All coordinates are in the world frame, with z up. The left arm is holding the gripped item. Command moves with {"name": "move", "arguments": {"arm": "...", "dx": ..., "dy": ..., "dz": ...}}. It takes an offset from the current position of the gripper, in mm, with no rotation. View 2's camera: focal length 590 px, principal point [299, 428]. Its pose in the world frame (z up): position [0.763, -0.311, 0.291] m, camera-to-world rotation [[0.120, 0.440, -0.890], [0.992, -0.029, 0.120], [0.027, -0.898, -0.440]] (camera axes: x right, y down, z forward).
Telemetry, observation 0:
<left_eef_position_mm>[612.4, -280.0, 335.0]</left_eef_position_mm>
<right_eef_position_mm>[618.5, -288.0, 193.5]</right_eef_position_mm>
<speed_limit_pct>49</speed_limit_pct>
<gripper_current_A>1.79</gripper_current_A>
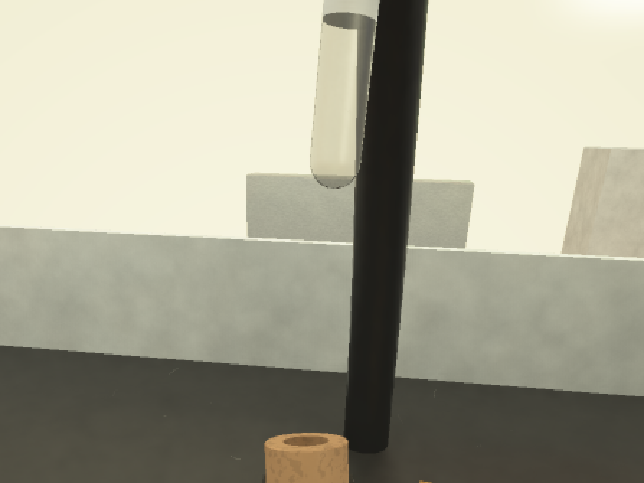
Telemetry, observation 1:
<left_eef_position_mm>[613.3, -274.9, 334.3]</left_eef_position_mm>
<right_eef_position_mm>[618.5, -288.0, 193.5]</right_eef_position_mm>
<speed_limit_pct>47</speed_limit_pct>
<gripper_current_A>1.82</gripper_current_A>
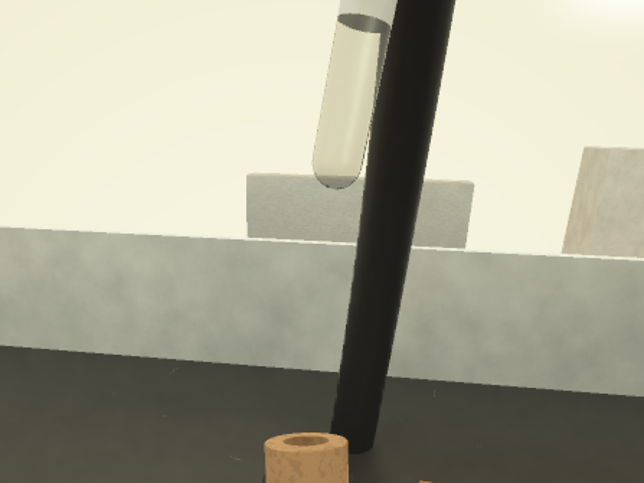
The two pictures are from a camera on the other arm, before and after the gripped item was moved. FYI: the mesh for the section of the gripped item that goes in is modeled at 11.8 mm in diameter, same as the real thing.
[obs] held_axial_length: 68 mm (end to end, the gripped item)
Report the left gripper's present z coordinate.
334.3
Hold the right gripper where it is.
{"name": "move", "arguments": {"arm": "right", "dx": 0.0, "dy": 0.0, "dz": 0.0}}
